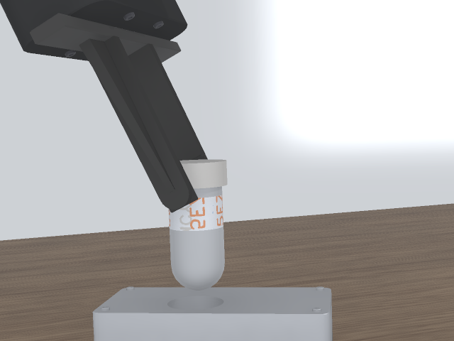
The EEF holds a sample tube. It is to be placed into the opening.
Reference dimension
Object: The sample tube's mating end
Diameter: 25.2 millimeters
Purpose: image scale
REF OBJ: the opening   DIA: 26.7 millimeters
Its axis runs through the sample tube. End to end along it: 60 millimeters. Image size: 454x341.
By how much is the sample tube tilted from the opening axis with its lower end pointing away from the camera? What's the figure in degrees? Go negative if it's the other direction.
0.0
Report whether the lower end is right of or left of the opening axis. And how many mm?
right, 1.8 mm
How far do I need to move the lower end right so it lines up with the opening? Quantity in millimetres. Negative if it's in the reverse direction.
-1.8
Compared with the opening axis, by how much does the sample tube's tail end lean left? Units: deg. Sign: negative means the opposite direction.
0.0
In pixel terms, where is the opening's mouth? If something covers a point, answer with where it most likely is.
[195, 302]
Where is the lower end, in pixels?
[198, 289]
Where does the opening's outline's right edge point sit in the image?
[223, 301]
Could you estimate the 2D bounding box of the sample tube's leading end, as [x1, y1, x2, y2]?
[193, 288, 204, 290]
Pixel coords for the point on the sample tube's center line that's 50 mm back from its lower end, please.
[194, 182]
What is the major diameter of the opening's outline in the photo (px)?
56 px
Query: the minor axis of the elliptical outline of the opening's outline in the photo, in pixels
14 px
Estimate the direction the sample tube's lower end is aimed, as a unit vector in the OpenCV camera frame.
[0.04, 1.00, 0.07]
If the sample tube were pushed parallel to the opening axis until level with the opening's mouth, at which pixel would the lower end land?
[199, 303]
